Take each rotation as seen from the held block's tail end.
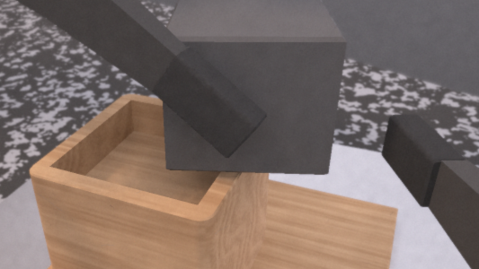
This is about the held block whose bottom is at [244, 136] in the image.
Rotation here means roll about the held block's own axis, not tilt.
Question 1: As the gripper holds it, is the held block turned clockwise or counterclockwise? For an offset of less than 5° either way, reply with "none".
counterclockwise
